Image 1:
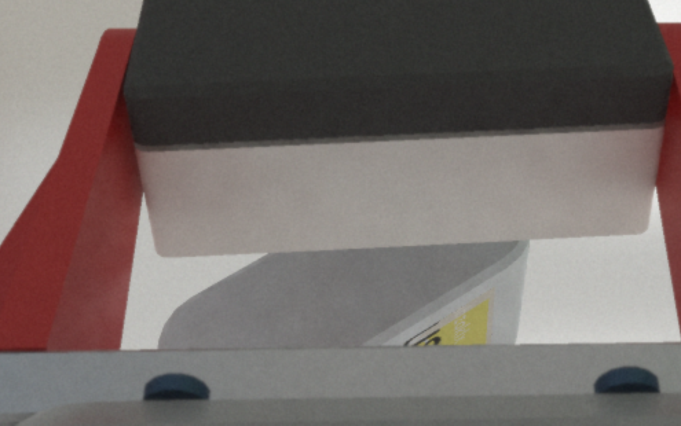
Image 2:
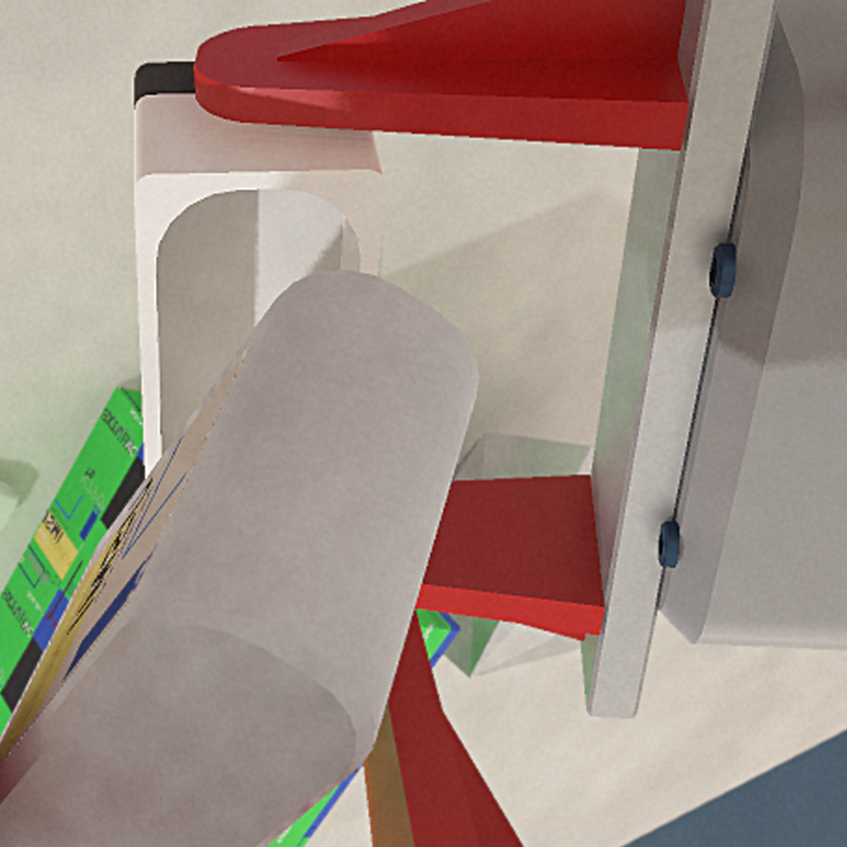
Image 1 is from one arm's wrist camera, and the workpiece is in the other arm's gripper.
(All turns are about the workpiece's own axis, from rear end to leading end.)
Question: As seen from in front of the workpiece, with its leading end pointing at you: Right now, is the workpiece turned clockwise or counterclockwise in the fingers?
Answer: counterclockwise
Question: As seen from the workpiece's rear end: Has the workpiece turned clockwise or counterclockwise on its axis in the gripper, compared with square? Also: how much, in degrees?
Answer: 27.7 degrees clockwise
